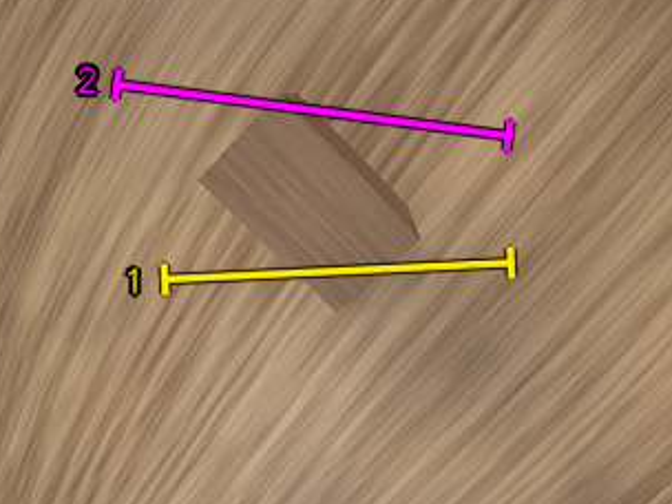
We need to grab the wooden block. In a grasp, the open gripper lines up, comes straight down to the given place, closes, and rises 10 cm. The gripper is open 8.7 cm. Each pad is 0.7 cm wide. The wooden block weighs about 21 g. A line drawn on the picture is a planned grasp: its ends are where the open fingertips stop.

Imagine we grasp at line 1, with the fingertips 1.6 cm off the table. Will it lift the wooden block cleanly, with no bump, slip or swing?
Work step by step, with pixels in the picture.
Open fingertips: [164, 279] and [511, 262]
Way in: clear.
The fingers overlap it by 1.8 cm from their tips.
They meet a corner or a slope.
That's too steep for friction to hold.
Answer: No.
